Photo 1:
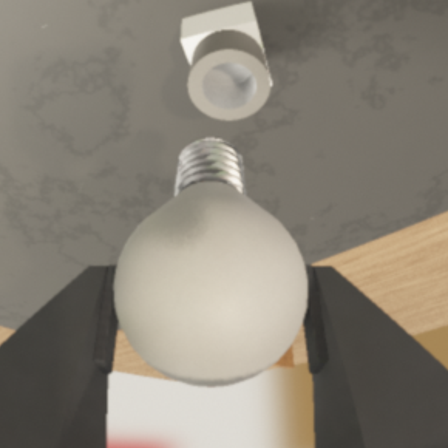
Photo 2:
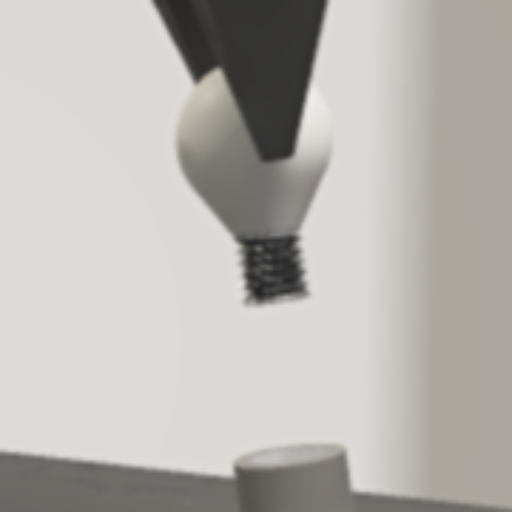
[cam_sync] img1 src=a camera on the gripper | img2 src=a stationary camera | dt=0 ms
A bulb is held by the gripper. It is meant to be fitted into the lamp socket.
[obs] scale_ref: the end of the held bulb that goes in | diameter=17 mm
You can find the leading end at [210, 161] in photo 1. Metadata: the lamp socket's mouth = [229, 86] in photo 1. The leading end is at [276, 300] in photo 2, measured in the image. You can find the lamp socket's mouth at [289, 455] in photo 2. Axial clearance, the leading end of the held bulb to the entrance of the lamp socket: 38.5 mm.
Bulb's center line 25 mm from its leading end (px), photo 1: [210, 235]
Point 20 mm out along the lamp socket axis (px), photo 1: [230, 118]
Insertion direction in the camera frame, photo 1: [0.02, -0.79, 0.61]
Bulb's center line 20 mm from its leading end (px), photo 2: [264, 217]
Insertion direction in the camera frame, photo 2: [0.15, 0.98, 0.12]
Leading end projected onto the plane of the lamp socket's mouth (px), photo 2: [298, 458]
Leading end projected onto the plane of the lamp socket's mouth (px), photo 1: [212, 89]
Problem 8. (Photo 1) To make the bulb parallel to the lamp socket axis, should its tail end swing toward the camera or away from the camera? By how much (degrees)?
0 degrees
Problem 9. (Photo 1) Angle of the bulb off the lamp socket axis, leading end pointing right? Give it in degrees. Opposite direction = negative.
-1
